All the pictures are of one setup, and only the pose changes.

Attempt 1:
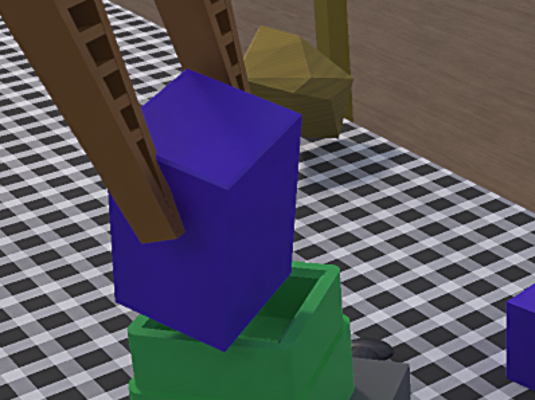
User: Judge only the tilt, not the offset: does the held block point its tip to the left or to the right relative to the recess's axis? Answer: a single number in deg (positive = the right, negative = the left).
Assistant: -5

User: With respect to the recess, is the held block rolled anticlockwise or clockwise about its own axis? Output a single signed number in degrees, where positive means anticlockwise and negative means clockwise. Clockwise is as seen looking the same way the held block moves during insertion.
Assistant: -11

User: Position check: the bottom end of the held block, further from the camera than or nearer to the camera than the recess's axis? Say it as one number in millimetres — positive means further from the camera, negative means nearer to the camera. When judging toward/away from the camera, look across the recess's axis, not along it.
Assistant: -7

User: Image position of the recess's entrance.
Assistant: (237, 297)

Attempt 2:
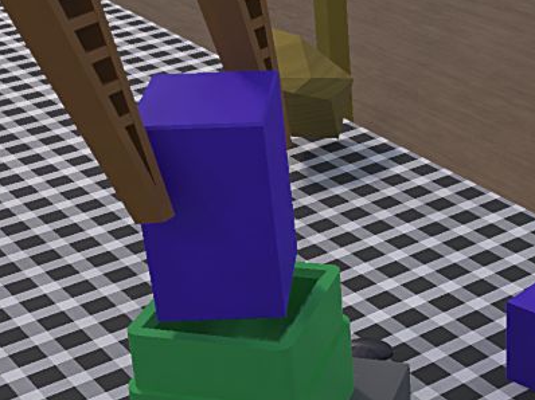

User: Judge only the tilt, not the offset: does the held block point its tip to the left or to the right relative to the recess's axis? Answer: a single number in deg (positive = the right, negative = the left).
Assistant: +1

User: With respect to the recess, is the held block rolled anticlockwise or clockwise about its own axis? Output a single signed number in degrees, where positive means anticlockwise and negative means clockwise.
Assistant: +14

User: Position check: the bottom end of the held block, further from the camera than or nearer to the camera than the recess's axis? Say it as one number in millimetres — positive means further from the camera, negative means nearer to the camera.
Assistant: -2

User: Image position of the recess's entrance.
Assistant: (237, 297)

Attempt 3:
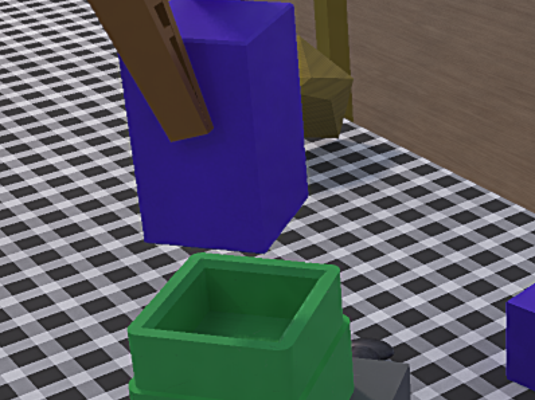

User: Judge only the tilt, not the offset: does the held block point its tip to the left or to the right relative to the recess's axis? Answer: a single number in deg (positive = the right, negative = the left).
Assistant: 0

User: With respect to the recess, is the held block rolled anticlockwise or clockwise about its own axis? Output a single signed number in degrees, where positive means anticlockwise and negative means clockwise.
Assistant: 0

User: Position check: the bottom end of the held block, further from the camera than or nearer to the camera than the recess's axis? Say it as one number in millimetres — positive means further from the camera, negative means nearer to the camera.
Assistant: 0

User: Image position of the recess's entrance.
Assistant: (237, 297)

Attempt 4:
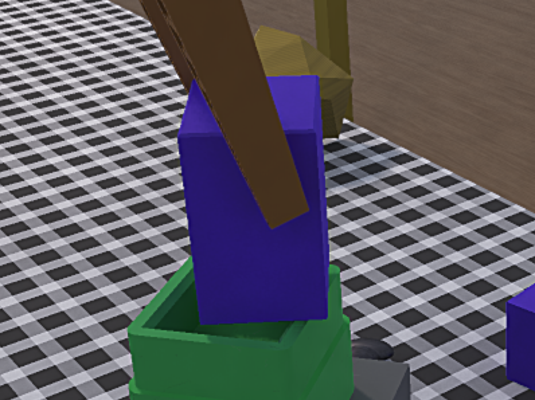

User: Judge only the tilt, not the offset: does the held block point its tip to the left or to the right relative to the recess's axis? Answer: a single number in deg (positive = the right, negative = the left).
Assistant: 0

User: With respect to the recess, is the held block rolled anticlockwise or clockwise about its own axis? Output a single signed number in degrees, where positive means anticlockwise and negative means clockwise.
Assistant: +17

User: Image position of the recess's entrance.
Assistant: (237, 297)

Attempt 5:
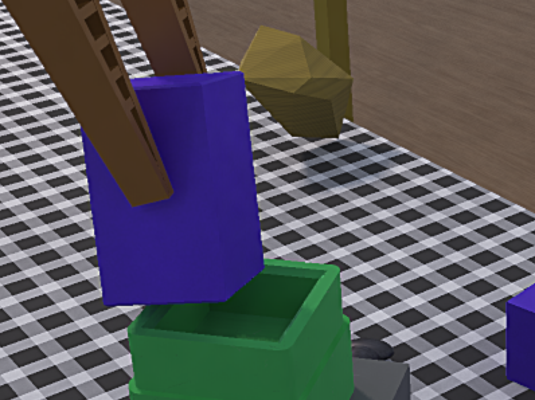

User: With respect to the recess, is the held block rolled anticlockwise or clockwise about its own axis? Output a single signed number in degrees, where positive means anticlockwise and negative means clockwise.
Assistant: +5

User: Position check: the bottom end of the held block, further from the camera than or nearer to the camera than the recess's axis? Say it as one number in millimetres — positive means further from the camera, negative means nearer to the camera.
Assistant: -1

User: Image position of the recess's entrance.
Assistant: (237, 297)

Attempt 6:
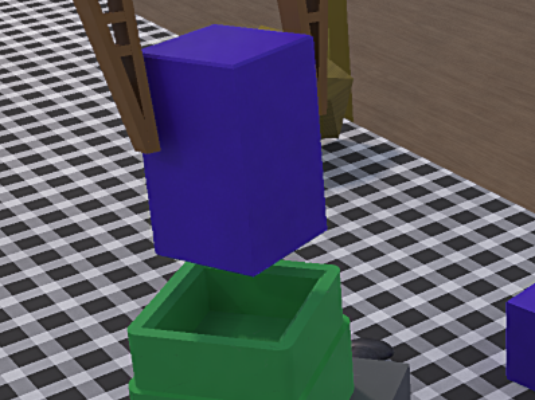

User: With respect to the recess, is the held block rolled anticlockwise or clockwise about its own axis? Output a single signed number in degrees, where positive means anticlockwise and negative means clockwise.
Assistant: -16

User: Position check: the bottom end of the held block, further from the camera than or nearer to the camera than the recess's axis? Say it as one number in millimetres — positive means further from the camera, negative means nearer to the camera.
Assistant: +4

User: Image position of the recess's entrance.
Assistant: (237, 297)
